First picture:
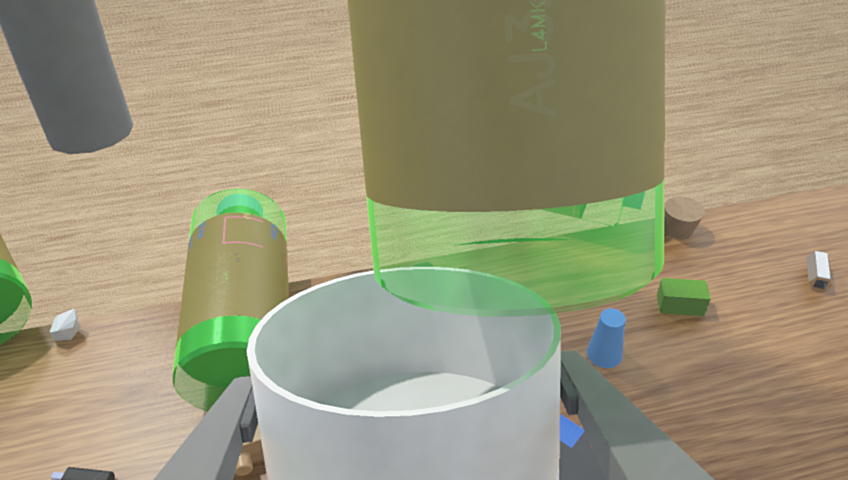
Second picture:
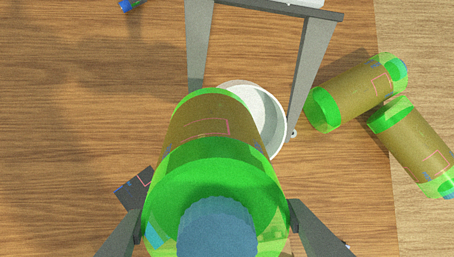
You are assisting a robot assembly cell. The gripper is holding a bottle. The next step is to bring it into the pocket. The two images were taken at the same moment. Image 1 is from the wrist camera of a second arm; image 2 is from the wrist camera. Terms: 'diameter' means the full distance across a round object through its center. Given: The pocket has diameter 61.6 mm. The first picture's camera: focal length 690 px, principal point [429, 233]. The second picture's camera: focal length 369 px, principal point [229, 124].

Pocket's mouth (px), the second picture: [243, 128]
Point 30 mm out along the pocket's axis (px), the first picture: [394, 188]
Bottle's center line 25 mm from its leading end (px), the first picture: [509, 149]
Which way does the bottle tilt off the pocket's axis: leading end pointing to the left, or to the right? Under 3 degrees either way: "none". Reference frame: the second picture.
none
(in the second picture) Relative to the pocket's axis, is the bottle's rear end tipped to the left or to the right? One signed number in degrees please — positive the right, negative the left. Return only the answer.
0
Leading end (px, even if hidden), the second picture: [212, 127]
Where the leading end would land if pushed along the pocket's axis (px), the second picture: [211, 124]
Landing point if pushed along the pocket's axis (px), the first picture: [515, 316]
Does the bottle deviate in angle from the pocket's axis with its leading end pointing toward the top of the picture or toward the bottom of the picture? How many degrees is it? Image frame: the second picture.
6 degrees up
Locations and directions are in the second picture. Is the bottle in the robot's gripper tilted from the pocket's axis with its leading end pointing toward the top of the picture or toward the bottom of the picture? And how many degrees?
6 degrees up
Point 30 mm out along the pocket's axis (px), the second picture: [248, 138]
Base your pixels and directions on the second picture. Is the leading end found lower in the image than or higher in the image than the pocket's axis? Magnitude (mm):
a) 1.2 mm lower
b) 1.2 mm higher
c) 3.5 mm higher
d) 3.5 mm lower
c
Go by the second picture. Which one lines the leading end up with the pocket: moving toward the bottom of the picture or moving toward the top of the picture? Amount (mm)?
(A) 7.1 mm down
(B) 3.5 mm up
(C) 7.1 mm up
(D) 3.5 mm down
D
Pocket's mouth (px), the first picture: [404, 326]
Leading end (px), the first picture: [515, 270]
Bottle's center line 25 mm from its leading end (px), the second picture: [212, 139]
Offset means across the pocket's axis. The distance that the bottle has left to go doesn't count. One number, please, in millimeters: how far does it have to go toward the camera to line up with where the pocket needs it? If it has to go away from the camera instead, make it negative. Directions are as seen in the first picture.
+2.3 mm
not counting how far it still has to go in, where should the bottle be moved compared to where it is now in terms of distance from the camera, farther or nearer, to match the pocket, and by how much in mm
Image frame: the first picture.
nearer, 2.3 mm
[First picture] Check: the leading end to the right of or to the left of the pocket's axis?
Right
